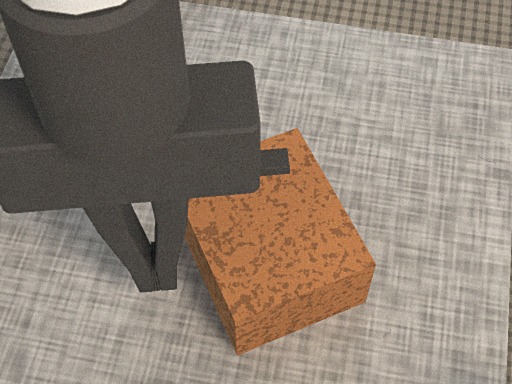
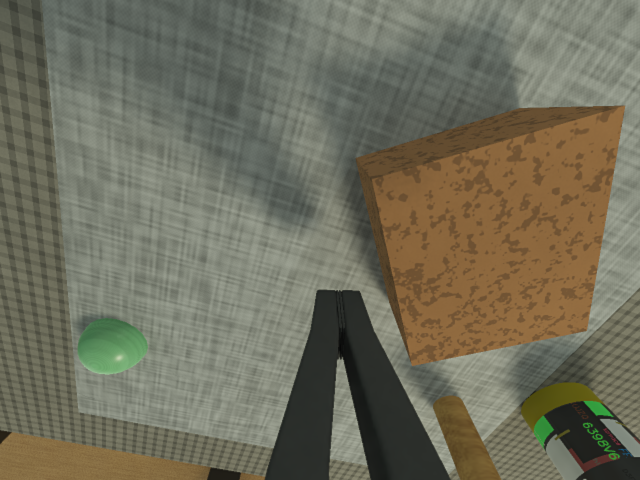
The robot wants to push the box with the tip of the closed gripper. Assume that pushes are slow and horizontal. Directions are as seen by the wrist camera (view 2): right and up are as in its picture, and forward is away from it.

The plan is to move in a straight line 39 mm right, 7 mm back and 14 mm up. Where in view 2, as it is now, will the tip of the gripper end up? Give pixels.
(427, 276)

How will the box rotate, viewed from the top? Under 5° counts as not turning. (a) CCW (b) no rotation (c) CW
b

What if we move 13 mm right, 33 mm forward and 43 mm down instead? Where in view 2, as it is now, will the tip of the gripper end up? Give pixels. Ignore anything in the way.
(356, 364)

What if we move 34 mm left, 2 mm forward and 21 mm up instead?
(264, 259)

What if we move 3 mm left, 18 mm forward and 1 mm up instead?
(330, 296)

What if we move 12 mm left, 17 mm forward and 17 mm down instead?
(312, 329)

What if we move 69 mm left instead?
(188, 304)

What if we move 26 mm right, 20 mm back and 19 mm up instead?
(407, 267)
